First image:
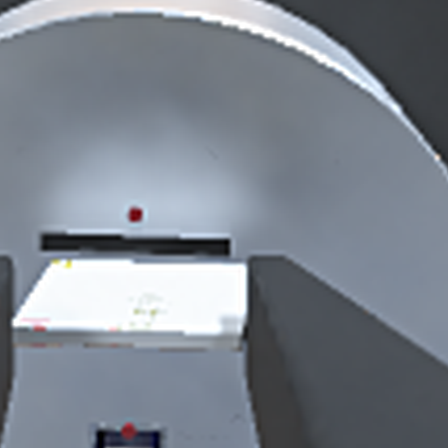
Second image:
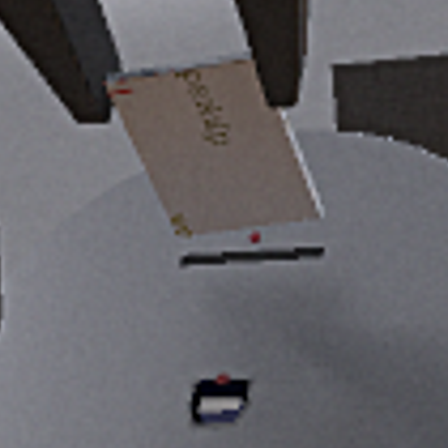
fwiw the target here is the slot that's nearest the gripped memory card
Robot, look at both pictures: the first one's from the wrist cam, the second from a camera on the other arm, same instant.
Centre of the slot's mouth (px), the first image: (134, 245)
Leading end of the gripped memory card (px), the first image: (151, 271)
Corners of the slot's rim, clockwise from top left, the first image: (39, 232), (230, 239), (229, 257), (39, 250)
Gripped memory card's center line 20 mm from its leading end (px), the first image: (136, 310)
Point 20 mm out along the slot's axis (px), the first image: (129, 288)
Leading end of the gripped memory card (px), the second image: (250, 224)
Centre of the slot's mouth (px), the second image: (251, 256)
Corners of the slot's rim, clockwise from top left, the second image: (181, 255), (324, 246), (322, 257), (179, 266)
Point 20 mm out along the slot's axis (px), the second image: (217, 169)
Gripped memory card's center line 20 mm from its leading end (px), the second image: (208, 128)
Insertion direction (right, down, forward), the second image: [0.22, 0.70, 0.68]
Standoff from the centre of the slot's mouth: 0.85 cm
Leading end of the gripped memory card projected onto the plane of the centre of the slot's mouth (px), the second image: (263, 260)
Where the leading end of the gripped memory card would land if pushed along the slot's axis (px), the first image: (152, 253)
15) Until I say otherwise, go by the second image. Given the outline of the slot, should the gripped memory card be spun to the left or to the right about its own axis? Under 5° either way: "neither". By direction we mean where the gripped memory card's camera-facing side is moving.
neither
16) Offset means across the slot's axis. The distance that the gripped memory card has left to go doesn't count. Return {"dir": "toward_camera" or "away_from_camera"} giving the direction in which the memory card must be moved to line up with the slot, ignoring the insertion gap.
{"dir": "away_from_camera"}
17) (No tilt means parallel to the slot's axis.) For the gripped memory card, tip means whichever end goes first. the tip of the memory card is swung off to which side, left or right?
right
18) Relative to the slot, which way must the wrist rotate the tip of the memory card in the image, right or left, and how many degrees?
Left, 2 degrees
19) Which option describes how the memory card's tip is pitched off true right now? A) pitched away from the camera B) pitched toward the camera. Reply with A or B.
B
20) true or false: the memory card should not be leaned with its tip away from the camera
false
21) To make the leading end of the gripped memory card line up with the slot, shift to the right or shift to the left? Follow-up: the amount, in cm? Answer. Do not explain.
0.17 cm left
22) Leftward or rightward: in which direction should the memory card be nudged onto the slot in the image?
Leftward
